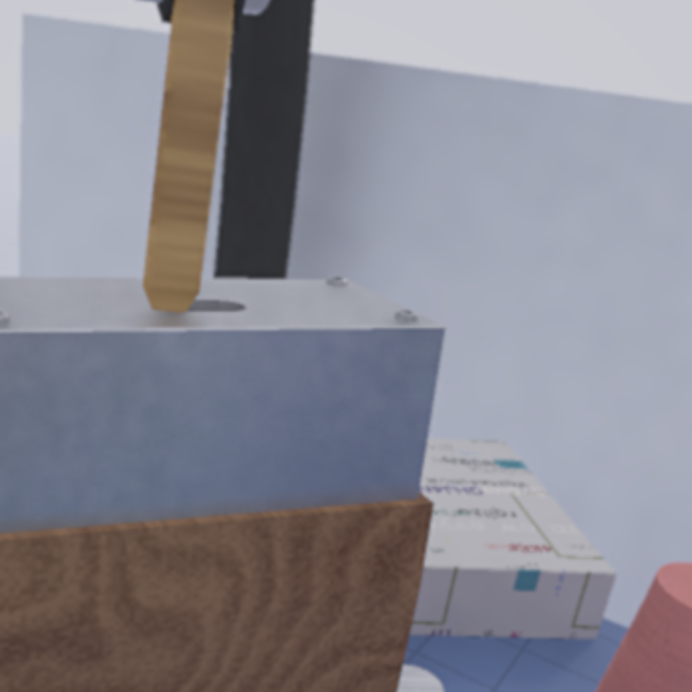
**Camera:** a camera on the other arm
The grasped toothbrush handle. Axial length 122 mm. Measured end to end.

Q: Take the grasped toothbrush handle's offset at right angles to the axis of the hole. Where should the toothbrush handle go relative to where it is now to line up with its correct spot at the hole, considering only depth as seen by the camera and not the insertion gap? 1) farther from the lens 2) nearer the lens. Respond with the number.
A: 1

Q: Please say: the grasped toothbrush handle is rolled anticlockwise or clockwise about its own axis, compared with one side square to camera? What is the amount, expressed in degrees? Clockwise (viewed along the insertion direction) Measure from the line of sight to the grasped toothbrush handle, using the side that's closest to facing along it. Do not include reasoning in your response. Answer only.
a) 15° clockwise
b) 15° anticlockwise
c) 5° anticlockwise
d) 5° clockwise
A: b

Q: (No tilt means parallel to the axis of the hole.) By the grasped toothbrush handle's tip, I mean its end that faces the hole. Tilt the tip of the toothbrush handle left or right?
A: Right

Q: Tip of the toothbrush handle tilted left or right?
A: Left

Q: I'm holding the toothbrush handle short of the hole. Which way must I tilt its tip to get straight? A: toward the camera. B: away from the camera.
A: B

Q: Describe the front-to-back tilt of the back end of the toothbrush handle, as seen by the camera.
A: Leaning away from the camera

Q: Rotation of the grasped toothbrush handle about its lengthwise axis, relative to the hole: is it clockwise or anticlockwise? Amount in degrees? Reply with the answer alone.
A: 2° clockwise
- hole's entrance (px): (204, 305)
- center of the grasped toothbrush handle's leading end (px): (168, 310)
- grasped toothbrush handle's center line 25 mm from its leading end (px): (185, 170)
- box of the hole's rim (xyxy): [161, 300, 246, 311]
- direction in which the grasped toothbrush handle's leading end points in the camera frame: [-0.13, 0.96, 0.24]
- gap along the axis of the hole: 0.4 mm
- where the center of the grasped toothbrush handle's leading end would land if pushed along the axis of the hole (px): (168, 313)
